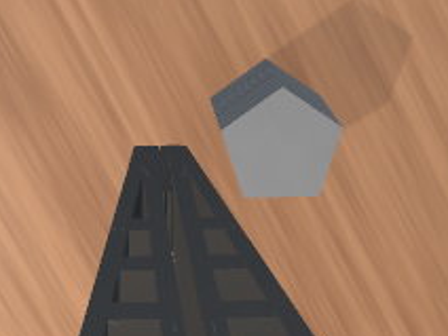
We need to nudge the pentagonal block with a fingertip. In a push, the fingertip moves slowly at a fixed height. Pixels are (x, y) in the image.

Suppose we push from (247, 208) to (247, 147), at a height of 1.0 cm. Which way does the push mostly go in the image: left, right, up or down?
up

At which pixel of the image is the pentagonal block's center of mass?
(273, 130)

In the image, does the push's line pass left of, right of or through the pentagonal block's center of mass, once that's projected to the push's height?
Left of it

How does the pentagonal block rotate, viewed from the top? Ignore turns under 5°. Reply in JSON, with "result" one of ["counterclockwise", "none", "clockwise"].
{"result": "clockwise"}
